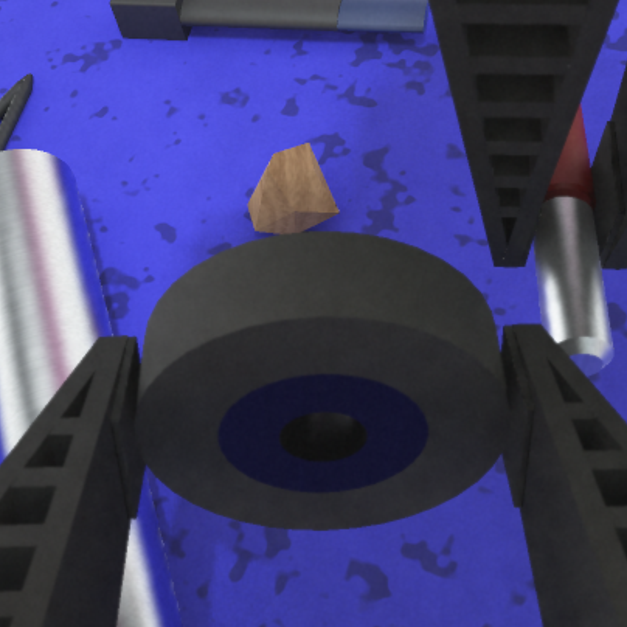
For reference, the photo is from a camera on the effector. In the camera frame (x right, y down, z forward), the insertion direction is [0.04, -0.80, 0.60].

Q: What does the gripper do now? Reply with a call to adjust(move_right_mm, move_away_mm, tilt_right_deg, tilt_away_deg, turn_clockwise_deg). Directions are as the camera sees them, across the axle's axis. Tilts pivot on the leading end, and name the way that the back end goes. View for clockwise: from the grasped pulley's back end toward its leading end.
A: adjust(32.3, 9.4, -4, 5, 0)
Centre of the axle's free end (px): (580, 365)
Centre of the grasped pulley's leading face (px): (320, 349)
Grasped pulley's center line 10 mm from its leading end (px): (322, 417)
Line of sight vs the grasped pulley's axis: 52 degrees
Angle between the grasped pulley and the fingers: 13 degrees
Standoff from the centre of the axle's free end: 2 mm
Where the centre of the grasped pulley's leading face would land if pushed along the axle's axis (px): (321, 333)
